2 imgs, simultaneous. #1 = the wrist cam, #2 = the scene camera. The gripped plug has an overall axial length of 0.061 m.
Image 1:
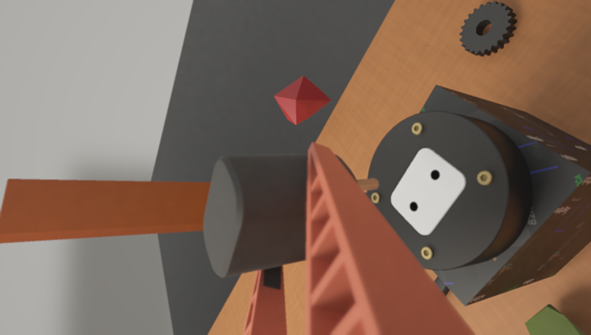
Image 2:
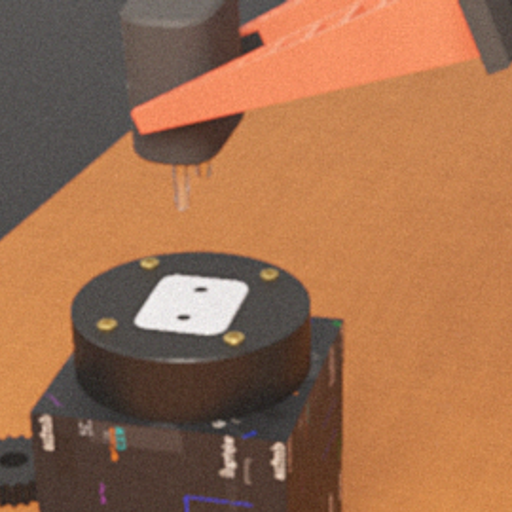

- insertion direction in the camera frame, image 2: [0.03, 0.85, 0.53]

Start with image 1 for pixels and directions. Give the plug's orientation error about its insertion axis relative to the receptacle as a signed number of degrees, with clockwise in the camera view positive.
3°

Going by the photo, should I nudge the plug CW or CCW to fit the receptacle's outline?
Nudge it 3° CCW.
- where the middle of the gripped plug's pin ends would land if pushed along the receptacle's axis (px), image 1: (424, 200)

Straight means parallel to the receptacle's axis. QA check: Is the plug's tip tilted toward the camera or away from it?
The tip is tilted 4° toward the camera.

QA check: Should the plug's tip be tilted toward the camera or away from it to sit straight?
The tip should be tilted 4° away from the camera.
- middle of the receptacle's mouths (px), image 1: (424, 191)
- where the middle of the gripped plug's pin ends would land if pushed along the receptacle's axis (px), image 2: (198, 309)

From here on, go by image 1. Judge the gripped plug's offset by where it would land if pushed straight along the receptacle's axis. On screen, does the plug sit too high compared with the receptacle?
No

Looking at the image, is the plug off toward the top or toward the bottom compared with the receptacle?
It's off toward the bottom of the image.
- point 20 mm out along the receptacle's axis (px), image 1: (395, 191)
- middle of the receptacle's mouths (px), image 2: (192, 303)
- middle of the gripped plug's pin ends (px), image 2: (193, 191)
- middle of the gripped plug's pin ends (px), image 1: (365, 201)
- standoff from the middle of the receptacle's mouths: 38.7 mm
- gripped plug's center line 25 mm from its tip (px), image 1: (314, 207)
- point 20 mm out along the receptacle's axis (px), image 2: (190, 243)
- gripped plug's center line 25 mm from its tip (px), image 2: (188, 113)

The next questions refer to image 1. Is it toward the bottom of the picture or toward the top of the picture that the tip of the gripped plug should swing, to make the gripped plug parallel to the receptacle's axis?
down

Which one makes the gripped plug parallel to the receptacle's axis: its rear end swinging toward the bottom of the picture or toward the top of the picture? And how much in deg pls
4 degrees up

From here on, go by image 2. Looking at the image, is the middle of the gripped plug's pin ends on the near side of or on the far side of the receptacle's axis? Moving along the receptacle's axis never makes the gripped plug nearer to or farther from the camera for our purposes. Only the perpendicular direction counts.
near side

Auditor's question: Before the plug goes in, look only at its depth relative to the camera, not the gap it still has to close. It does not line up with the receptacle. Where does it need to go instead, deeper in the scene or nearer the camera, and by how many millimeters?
Deeper in the scene, 3.9 mm

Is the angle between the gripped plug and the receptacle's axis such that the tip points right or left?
right
